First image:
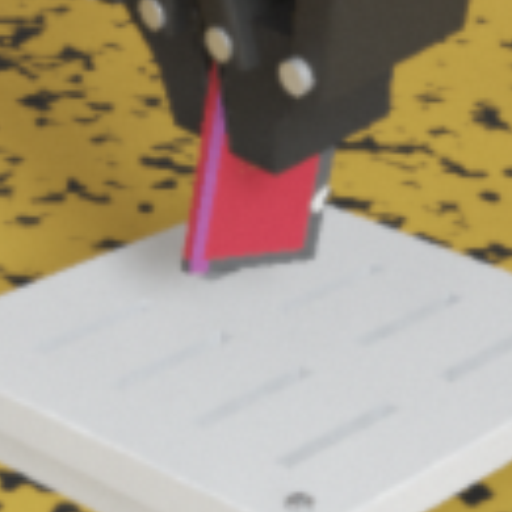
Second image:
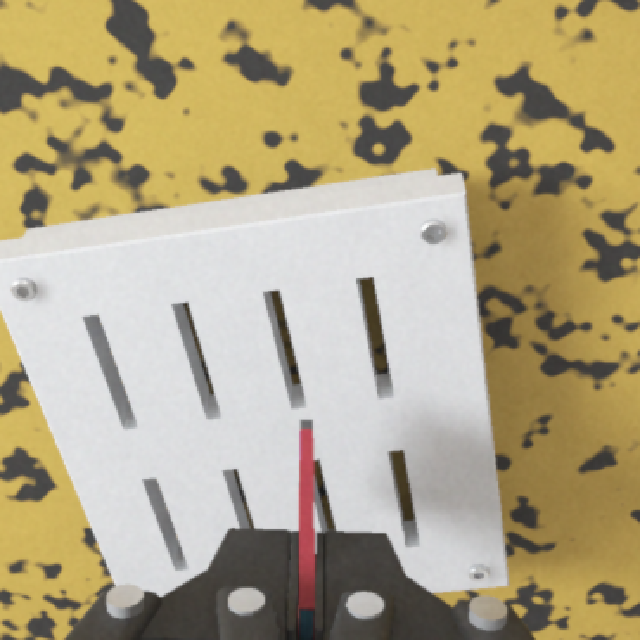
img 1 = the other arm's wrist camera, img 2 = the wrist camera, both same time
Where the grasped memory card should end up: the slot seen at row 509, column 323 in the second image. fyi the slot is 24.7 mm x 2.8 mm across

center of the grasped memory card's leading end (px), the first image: [248, 265]
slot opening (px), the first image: [330, 287]
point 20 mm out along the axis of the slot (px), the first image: [343, 164]
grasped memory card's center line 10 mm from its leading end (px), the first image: [260, 199]
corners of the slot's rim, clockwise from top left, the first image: [272, 307], [371, 262], [385, 268], [286, 313]
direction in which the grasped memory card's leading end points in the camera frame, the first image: [-0.13, 0.90, 0.42]
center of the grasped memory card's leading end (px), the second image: [305, 467]
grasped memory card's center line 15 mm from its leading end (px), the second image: [305, 547]
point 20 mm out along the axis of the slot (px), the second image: [323, 601]
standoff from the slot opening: 9.6 mm
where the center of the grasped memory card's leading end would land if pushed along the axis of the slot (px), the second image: [306, 426]
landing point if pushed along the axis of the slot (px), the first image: [243, 324]
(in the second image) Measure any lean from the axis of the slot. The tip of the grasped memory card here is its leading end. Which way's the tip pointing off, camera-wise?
Toward the camera.
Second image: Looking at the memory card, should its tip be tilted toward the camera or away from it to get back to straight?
away
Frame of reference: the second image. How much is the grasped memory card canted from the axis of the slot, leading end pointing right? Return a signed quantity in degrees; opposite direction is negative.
-1
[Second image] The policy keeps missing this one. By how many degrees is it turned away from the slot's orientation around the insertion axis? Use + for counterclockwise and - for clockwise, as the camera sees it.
-11°
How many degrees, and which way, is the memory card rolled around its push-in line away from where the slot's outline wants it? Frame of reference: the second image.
11° clockwise.
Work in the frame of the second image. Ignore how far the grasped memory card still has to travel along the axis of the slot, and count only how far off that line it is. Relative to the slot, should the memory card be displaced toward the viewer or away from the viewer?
Away from the viewer
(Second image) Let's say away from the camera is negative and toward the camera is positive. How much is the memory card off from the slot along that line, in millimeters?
+20.0 mm
